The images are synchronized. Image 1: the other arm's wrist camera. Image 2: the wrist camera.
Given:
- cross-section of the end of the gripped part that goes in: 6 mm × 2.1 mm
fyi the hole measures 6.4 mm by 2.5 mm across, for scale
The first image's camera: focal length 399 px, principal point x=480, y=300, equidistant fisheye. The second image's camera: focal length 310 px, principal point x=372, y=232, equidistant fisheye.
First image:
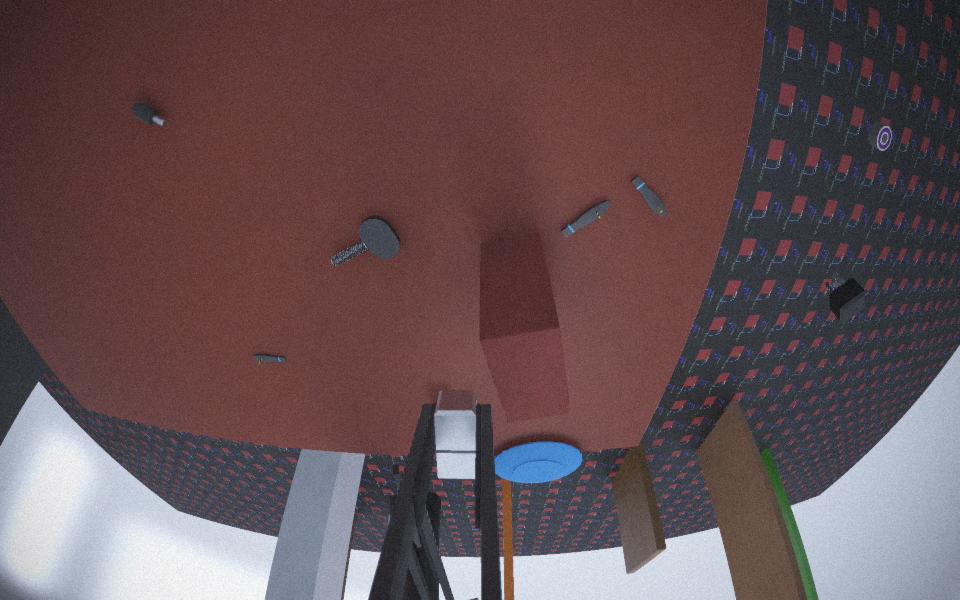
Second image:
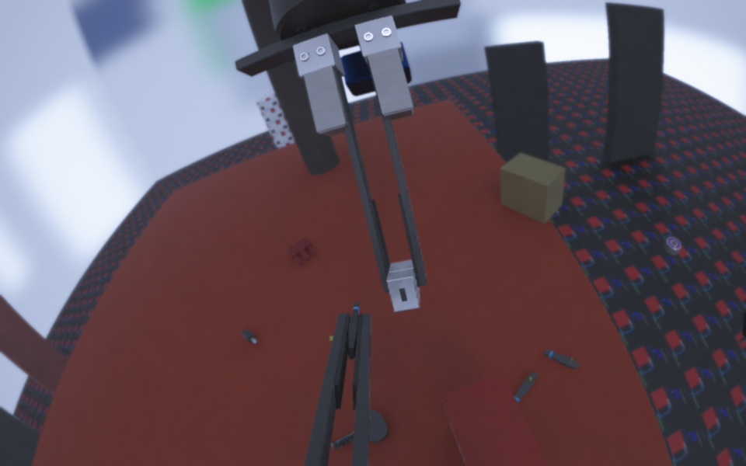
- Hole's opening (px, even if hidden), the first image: x=458, y=464
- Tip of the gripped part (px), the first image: x=395, y=469
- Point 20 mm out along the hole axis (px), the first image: x=459, y=509
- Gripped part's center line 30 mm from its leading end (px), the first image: x=415, y=531
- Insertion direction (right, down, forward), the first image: [0.00, -0.98, -0.21]
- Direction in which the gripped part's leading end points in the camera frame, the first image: [-0.13, -0.97, -0.21]
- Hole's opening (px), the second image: x=403, y=294
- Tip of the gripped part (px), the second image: x=356, y=307
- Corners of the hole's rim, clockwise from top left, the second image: x=399, y=288, x=404, y=287, x=407, y=300, x=402, y=301
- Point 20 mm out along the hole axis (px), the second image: x=401, y=317
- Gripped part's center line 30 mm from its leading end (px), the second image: x=352, y=343
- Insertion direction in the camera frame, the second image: [0.13, -0.24, 0.96]
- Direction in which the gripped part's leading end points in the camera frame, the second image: [0.00, -0.20, 0.98]
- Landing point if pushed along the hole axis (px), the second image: x=358, y=304
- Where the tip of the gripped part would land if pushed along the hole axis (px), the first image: x=394, y=461
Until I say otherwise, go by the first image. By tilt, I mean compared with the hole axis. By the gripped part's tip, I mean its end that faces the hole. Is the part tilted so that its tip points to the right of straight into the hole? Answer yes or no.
no
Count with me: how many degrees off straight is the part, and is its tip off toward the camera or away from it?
1.5 degrees, away from the camera.
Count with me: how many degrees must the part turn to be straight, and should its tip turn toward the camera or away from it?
1.5 degrees, toward the camera.
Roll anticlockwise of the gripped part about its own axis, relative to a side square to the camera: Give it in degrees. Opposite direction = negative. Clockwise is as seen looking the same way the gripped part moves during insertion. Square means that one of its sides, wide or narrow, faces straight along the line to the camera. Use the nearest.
+5.6
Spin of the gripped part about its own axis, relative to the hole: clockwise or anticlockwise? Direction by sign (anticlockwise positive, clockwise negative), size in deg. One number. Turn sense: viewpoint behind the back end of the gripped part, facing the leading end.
-14.1
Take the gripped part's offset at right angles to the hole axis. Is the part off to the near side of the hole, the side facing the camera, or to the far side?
far
